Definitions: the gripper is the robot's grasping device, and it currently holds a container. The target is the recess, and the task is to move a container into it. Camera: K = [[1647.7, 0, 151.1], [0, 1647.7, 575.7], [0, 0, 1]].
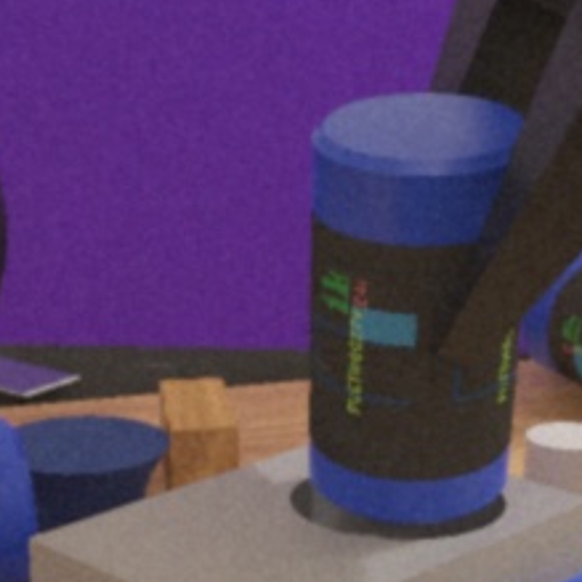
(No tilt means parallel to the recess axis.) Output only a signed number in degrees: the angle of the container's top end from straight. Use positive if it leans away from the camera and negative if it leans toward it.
-10
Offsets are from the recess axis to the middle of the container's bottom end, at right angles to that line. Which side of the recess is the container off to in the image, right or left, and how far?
Right, 1.8 mm
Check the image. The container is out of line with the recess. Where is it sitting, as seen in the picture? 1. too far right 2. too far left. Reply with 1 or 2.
1
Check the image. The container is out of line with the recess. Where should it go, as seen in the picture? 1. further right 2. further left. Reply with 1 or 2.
2
